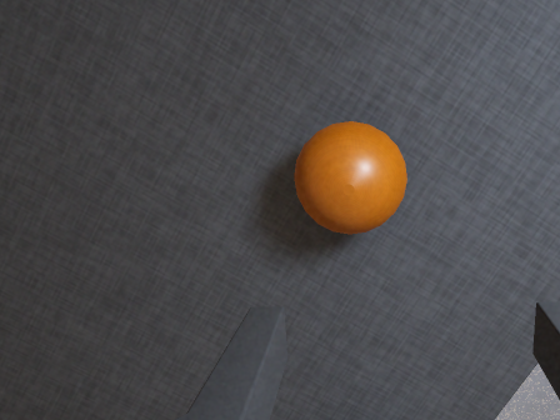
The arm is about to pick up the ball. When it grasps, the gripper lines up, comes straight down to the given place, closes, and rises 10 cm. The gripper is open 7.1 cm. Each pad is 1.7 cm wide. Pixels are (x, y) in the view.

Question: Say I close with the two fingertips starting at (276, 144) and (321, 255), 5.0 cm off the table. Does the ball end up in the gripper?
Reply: No
